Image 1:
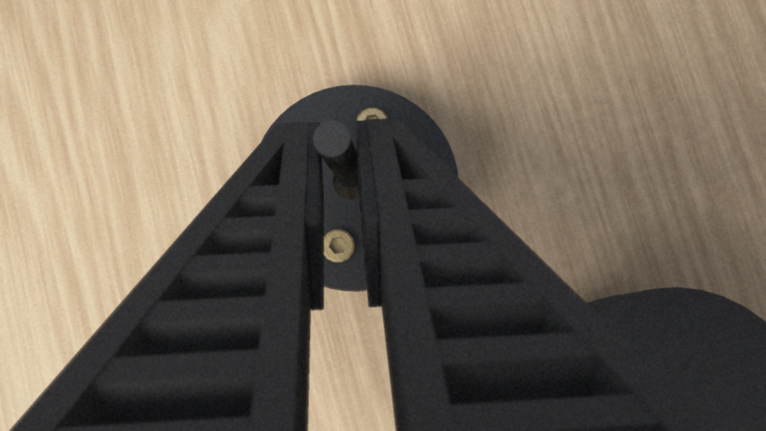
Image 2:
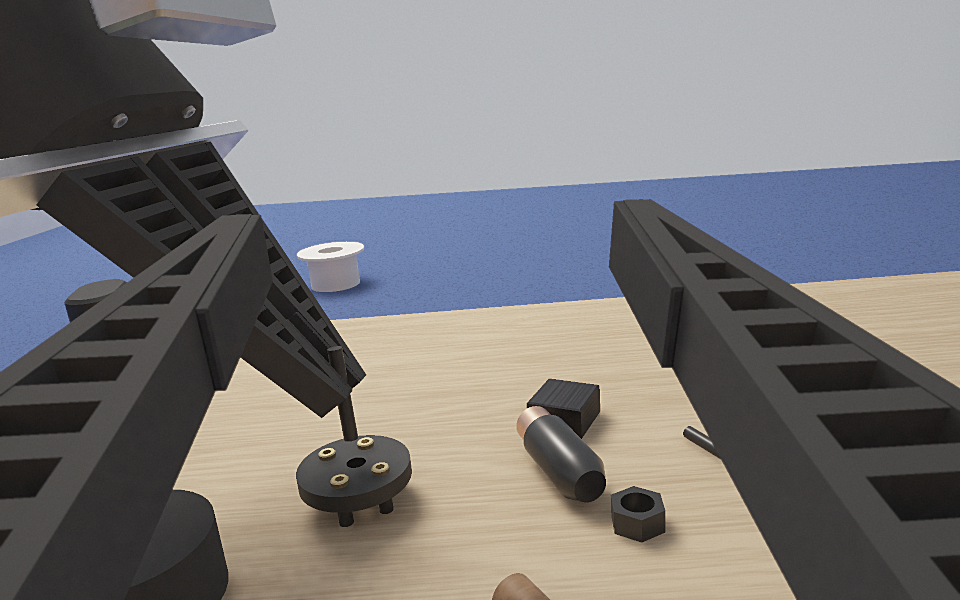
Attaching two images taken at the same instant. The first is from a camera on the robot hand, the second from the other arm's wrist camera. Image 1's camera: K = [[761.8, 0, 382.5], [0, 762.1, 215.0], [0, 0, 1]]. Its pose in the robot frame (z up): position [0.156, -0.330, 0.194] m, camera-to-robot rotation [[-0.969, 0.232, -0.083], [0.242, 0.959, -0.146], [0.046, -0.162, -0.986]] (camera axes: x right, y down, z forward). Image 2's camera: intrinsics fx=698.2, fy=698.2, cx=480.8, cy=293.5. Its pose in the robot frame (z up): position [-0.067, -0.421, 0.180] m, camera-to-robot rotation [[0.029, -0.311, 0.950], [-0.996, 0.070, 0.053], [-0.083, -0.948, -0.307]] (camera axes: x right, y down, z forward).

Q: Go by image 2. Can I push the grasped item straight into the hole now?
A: Not yet. Tilt the grasped item's top 6° toward the viewer, pivoting on its lower end. Then push it straight in.

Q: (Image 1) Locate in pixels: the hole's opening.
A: (350, 181)

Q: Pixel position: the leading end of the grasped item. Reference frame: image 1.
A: (350, 174)

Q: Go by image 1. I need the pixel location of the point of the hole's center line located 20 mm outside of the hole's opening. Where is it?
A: (351, 157)

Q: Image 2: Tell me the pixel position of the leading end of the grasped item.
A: (351, 438)

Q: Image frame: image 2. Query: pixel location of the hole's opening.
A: (356, 462)

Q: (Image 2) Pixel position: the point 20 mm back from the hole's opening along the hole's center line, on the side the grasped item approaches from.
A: (348, 412)

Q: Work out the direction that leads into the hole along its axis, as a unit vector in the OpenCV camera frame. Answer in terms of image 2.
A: [0.08, 0.95, 0.31]

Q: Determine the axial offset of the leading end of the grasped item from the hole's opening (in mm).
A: 9.5

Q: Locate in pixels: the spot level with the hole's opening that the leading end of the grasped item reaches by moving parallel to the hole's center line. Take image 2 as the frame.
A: (354, 462)

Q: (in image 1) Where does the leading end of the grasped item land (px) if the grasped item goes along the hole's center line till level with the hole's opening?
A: (349, 184)

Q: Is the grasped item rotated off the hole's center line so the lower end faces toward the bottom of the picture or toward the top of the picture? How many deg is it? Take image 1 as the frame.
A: 4° up

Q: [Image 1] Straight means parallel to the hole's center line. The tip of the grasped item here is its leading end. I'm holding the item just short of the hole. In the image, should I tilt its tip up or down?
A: Down
